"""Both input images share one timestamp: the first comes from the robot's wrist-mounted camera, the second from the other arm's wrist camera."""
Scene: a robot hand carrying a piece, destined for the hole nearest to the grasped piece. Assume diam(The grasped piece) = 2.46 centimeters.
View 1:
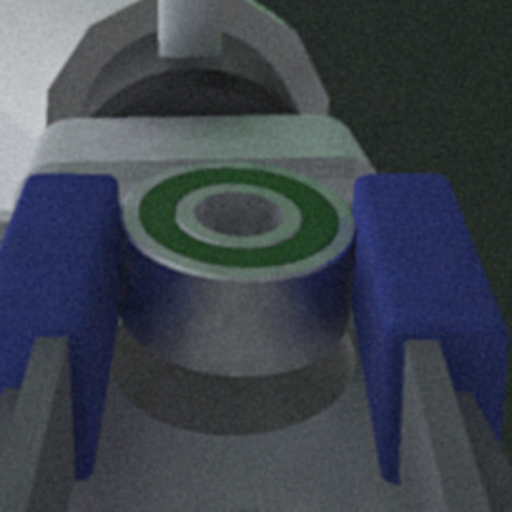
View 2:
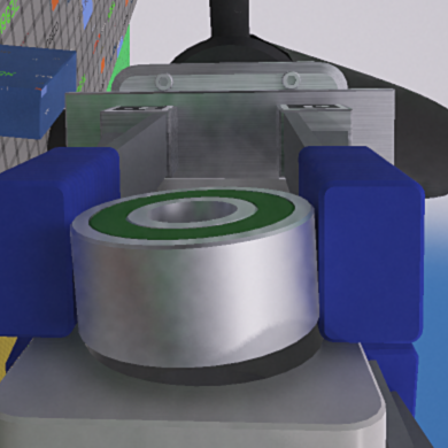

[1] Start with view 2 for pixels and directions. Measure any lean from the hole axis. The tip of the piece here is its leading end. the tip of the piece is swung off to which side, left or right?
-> right
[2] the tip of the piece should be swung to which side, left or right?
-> left
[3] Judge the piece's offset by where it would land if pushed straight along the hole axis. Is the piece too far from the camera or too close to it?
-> Too close to the camera, by 3.6 mm.
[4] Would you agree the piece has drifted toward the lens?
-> Yes
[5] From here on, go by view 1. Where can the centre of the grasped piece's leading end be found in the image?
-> (233,302)
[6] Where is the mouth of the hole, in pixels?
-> (231,350)
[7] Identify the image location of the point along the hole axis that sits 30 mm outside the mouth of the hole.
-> (230,83)
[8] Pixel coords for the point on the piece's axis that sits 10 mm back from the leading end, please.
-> (238,218)
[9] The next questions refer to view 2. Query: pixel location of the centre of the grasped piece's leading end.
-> (198,311)
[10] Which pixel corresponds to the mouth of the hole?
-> (203,328)
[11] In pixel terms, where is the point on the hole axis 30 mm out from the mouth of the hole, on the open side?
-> (199,52)
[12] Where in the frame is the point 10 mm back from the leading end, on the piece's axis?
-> (192,216)
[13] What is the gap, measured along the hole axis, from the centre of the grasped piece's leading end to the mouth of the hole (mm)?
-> 3.3 mm
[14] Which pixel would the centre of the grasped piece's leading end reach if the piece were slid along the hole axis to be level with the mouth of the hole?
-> (199,342)
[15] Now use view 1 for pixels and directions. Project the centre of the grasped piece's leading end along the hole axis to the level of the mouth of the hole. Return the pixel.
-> (233,329)
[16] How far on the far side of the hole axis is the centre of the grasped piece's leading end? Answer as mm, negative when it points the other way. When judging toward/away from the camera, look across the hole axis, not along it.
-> +3.6
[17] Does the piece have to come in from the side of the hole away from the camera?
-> Yes
